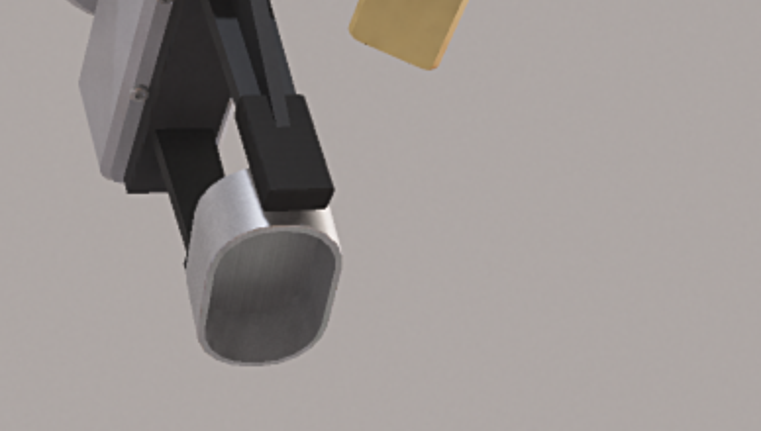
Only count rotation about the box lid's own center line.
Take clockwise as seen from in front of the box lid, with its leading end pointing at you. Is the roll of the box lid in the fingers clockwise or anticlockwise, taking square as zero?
Anticlockwise
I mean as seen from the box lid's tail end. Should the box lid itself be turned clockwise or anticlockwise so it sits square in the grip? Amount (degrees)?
5 degrees anticlockwise
